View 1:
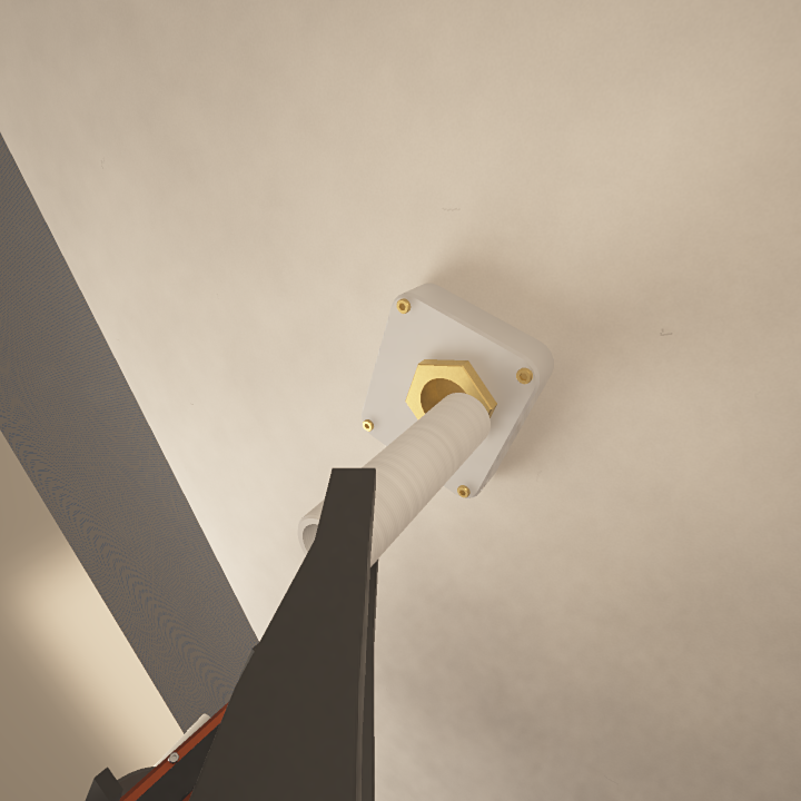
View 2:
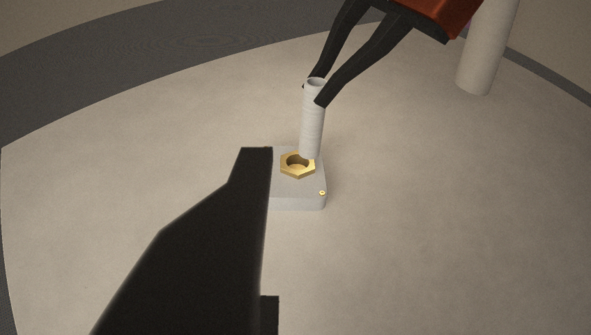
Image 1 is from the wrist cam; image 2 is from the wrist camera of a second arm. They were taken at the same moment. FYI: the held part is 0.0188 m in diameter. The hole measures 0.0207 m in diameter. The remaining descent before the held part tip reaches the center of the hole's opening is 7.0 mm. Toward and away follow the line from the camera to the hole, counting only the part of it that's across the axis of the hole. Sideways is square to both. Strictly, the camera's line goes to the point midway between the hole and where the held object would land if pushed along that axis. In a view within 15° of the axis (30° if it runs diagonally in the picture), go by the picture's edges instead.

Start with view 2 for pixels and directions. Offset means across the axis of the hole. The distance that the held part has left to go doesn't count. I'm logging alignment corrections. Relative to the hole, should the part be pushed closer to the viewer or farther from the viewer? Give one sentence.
It should be pushed closer to the viewer.
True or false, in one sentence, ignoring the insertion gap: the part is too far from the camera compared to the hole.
True, it is too far from the camera.
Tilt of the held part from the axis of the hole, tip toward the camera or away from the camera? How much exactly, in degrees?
1 degree toward
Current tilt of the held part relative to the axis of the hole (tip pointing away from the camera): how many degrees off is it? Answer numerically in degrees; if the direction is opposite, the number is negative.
-1
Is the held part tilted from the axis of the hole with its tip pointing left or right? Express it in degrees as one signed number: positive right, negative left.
0
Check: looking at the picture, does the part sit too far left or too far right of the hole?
Too far right
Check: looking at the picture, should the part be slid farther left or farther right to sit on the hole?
Farther left
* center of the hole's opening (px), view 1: (445, 405)
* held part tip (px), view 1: (463, 419)
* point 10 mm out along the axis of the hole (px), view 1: (431, 417)
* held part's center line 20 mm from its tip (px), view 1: (433, 448)
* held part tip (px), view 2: (308, 152)
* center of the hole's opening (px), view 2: (297, 161)
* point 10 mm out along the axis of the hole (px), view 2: (298, 153)
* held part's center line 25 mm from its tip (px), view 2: (311, 129)
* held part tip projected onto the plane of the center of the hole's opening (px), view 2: (308, 158)
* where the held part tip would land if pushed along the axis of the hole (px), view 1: (473, 410)
